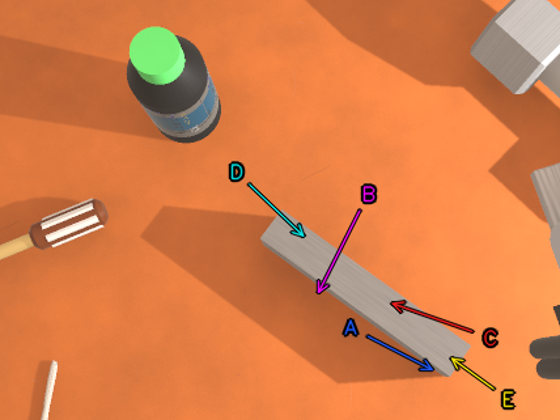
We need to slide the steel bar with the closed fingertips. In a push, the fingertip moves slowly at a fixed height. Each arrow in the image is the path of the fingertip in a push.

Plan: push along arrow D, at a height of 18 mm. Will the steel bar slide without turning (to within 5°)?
Yes
